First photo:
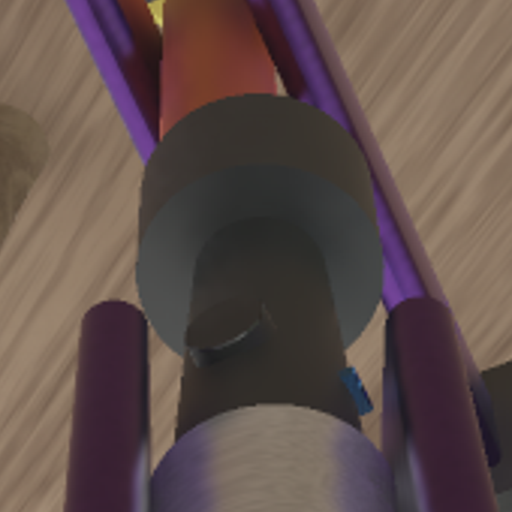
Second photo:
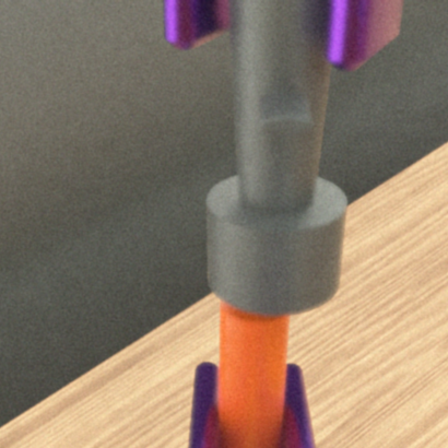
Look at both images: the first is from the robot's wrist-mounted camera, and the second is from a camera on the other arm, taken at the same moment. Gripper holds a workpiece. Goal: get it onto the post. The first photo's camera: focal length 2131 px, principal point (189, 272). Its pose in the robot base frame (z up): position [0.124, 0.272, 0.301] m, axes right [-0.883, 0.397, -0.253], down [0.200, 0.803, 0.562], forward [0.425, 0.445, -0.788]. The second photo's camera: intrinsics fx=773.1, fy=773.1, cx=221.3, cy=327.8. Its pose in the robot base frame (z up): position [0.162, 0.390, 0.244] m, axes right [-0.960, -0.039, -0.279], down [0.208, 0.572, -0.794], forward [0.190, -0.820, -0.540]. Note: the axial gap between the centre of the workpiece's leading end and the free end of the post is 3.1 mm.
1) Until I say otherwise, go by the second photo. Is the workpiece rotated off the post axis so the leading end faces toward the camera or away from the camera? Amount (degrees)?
Away, 2 degrees
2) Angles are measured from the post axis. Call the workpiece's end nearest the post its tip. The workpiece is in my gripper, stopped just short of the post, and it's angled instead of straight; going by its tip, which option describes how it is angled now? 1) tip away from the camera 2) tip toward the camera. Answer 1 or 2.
1
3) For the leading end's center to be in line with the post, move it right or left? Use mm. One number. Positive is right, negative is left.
-2
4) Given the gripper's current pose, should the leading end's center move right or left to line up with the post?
Left
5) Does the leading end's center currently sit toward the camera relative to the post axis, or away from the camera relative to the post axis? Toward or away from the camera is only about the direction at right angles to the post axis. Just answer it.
Toward
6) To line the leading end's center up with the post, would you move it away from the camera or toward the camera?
Away
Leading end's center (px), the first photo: (256, 197)
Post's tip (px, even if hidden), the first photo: (222, 174)
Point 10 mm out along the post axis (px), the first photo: (225, 252)
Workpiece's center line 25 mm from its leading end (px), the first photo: (268, 445)
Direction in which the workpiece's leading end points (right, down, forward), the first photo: [0.00, -0.49, 0.87]
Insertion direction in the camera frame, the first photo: [0.00, -0.45, 0.89]
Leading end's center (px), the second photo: (273, 281)
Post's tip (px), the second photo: (255, 303)
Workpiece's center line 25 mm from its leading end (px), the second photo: (282, 19)
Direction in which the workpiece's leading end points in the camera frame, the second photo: [0.01, 0.82, 0.57]
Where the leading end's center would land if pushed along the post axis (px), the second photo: (272, 307)
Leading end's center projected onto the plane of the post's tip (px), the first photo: (254, 174)
